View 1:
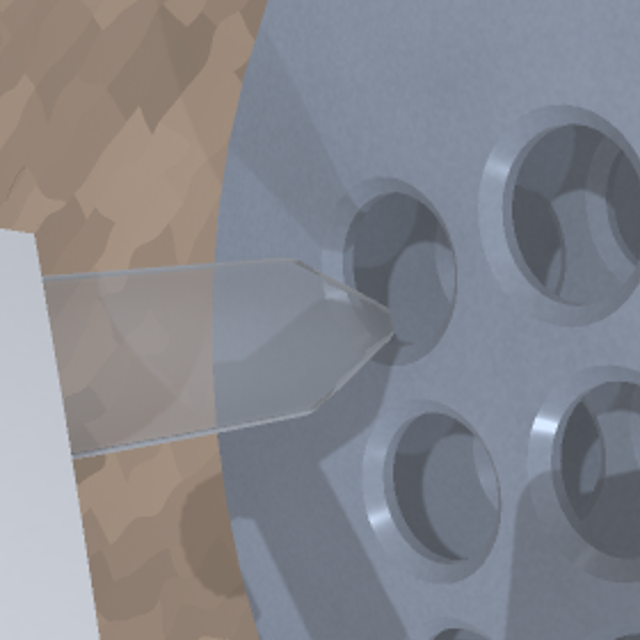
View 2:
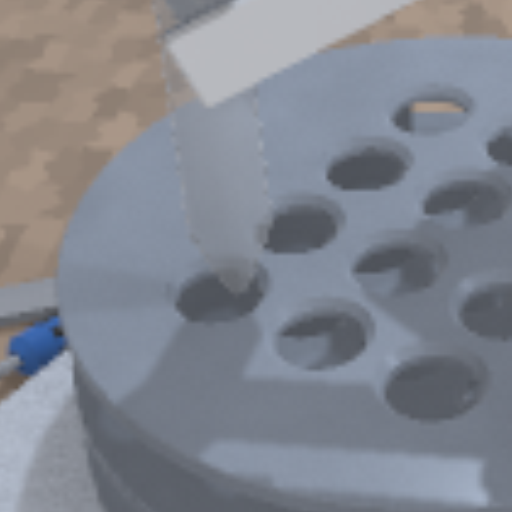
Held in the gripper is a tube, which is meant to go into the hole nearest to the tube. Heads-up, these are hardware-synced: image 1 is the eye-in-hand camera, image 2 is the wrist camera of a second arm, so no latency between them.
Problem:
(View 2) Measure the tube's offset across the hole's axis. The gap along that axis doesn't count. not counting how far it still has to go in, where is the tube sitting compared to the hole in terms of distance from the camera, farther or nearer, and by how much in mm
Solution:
nearer, 3.9 mm
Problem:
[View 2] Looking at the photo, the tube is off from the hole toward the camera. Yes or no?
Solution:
Yes
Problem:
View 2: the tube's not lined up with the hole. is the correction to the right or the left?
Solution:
to the left
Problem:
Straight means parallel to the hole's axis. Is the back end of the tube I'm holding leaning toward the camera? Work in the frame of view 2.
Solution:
No.
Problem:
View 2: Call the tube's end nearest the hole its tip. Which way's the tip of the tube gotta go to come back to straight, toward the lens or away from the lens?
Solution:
Away
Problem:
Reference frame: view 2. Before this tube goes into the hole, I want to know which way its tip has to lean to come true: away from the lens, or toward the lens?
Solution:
Away from the lens
